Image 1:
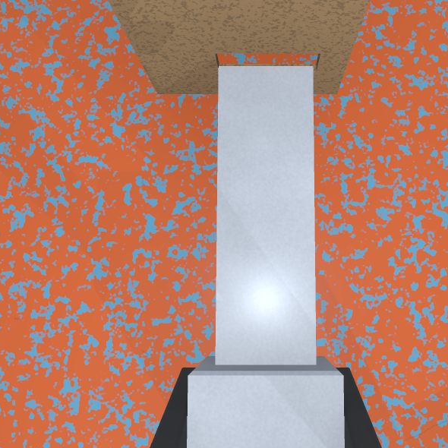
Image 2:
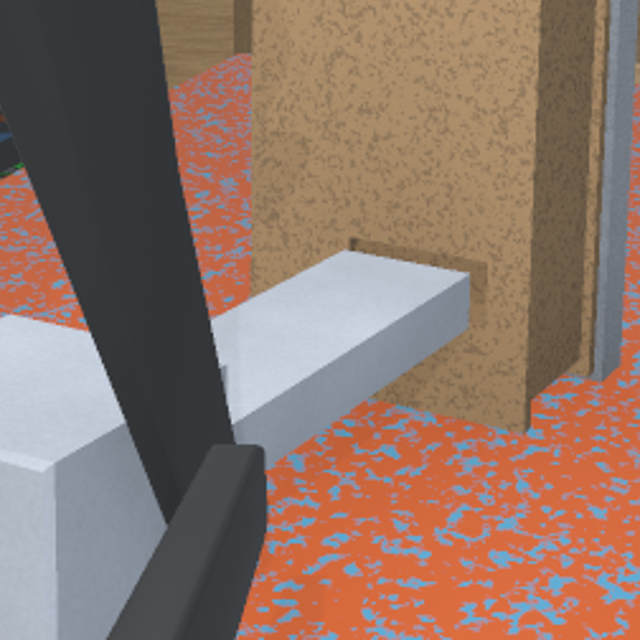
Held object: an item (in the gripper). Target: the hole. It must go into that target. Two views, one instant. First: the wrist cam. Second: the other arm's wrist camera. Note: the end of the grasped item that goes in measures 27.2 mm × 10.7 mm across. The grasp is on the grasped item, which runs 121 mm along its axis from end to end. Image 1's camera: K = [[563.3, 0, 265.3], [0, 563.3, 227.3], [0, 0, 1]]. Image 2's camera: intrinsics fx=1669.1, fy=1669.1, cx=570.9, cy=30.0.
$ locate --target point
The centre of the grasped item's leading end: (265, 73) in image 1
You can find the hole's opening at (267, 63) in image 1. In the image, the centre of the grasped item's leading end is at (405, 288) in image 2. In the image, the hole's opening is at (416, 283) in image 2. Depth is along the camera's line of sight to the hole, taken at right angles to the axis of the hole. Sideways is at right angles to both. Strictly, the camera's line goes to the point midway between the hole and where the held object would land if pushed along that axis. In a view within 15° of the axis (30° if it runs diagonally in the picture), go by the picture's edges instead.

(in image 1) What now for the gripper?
It's lined up and straight, so push it straight in.
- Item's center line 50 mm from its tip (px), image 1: (265, 241)
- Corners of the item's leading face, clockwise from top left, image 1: (218, 66), (313, 66), (310, 80), (221, 80)
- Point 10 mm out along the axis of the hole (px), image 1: (267, 95)
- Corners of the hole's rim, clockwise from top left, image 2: (348, 236), (487, 262), (485, 331), (347, 303)
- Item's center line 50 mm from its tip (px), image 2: (255, 379)
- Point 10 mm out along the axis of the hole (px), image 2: (390, 299)
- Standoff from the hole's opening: 3.1 mm
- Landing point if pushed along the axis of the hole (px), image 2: (413, 283)
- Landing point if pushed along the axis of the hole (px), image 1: (265, 63)
